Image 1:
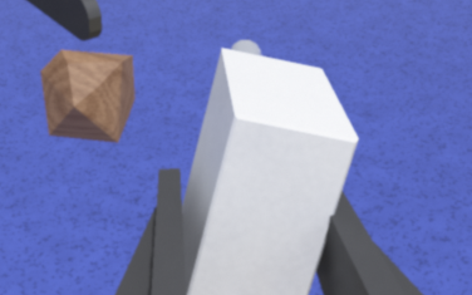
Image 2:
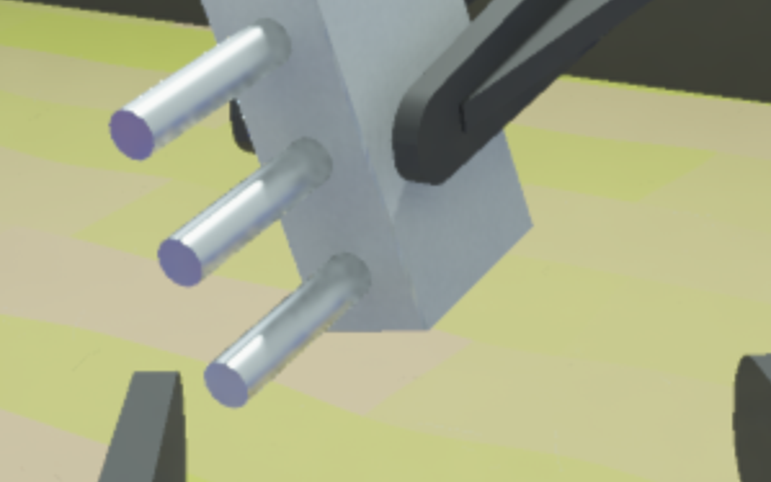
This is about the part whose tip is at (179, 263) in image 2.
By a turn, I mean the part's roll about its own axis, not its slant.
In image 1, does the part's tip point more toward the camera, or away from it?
Away
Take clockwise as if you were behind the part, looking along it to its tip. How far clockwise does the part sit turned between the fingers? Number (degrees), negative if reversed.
+14.2
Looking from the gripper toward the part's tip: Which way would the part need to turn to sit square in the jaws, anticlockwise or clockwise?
Anticlockwise
